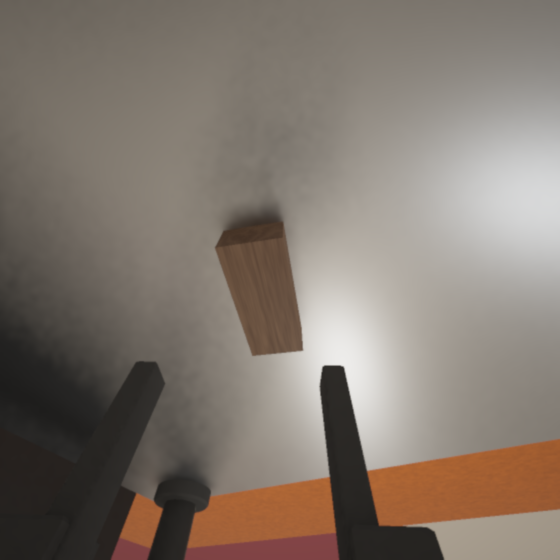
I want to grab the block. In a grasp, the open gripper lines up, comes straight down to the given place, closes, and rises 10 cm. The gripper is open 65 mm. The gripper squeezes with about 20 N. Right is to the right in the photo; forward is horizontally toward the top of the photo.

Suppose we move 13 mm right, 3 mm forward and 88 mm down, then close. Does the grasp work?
No
